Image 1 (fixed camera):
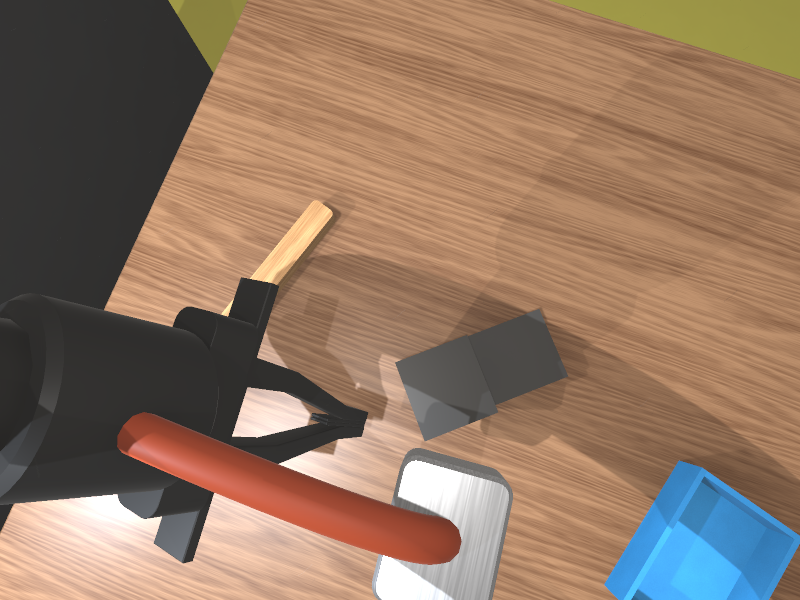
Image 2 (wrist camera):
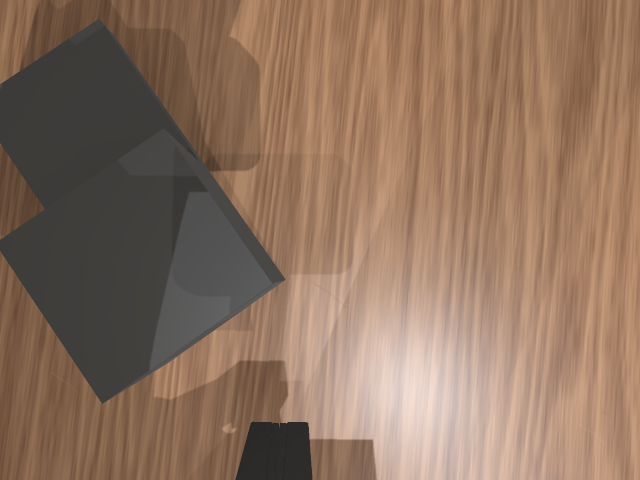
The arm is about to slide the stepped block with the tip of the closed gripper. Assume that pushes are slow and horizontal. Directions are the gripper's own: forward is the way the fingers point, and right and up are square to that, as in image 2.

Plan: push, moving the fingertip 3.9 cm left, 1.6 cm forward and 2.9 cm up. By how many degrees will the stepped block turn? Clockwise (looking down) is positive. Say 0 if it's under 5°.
11

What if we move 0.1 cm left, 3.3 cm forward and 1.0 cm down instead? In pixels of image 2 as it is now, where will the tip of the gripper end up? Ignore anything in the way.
(284, 385)

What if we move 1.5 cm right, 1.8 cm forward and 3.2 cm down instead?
(327, 463)
